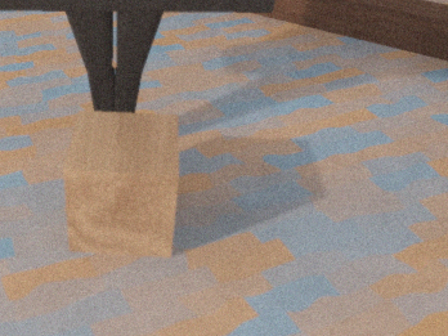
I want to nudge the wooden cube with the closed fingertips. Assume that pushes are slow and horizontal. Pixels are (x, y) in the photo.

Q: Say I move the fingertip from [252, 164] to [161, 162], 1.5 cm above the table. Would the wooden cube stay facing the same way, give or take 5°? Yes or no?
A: No
